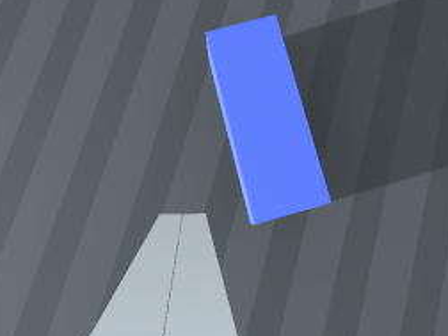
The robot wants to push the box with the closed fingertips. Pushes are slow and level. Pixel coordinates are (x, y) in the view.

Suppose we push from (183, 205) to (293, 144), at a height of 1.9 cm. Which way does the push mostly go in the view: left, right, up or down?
right

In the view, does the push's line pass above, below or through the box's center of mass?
Below it

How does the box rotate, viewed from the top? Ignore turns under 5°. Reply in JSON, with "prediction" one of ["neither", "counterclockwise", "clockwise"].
{"prediction": "counterclockwise"}
